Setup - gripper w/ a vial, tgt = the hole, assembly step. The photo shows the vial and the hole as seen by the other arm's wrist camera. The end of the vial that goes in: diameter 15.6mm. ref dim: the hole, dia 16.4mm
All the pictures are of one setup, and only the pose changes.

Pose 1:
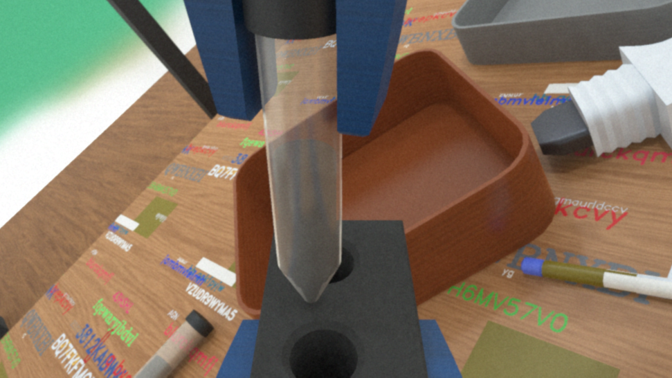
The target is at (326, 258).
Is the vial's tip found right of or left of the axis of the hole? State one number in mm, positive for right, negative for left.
-4.5

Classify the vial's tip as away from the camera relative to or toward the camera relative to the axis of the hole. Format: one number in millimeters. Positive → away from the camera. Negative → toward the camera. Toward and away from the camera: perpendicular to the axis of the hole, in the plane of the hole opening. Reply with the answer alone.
-15.7

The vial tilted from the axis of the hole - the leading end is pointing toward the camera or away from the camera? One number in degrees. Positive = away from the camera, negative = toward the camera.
0

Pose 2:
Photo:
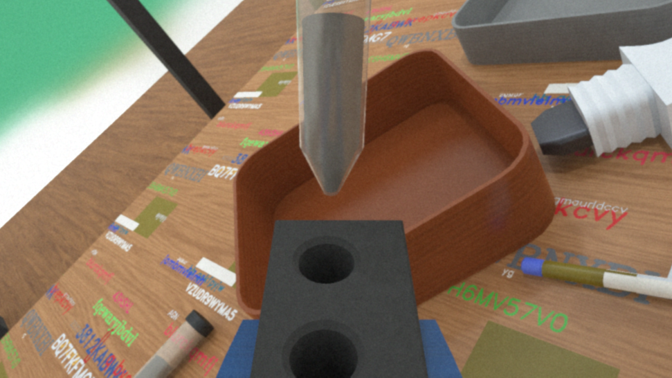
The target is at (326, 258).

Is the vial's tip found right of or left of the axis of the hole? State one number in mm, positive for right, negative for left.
1.6

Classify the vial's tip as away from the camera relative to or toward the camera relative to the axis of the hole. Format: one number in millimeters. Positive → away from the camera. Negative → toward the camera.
-0.5

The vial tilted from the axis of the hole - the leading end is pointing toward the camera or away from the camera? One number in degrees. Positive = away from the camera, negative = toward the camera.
-2

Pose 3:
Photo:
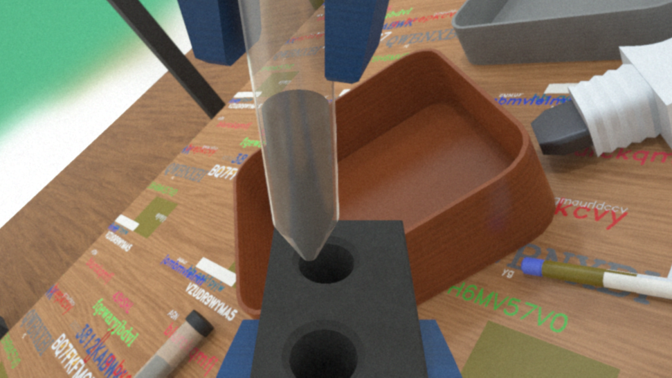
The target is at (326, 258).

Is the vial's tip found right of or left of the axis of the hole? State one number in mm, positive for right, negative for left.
-4.5

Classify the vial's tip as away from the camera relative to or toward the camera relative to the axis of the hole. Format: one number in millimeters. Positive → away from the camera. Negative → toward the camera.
-12.1

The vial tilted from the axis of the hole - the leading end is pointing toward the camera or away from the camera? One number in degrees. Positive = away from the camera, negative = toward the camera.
5

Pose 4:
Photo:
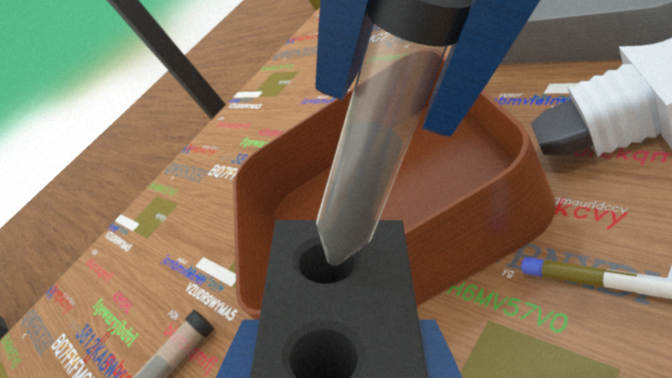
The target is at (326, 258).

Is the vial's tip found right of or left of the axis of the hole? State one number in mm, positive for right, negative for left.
2.1

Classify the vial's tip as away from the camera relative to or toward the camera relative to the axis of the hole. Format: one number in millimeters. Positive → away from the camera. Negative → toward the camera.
-1.4

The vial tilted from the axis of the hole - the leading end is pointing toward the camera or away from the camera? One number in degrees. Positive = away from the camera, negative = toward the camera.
5

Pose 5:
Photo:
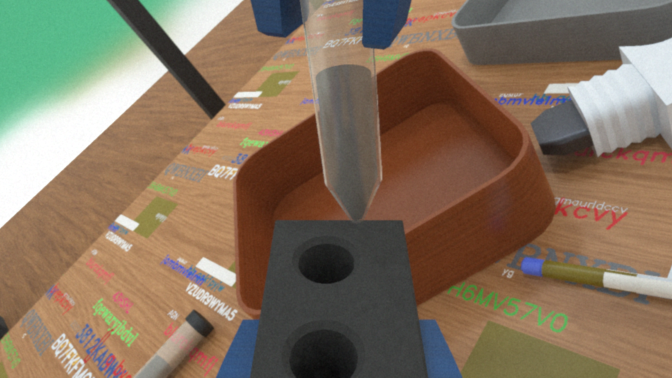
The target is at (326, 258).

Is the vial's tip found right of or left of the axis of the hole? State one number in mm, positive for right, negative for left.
8.9

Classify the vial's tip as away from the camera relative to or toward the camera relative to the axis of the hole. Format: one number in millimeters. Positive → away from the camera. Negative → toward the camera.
5.9

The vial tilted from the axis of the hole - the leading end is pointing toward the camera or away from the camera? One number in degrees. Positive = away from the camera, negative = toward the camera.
-1
